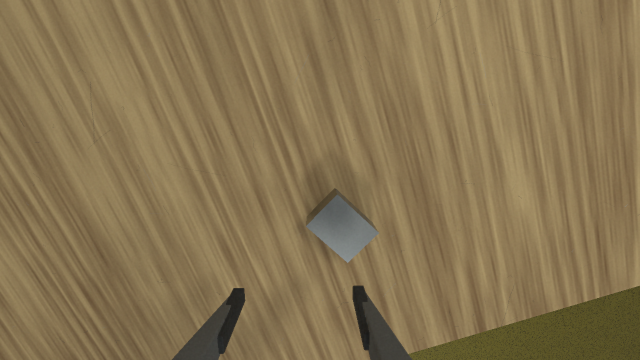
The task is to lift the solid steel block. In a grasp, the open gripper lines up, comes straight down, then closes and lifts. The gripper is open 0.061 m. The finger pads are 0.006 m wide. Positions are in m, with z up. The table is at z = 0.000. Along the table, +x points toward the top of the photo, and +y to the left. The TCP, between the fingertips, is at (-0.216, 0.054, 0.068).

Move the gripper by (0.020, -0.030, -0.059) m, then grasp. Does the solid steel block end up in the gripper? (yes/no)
yes

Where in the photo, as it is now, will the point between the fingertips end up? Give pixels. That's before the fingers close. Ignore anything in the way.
(341, 221)

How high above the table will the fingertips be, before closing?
0.009 m
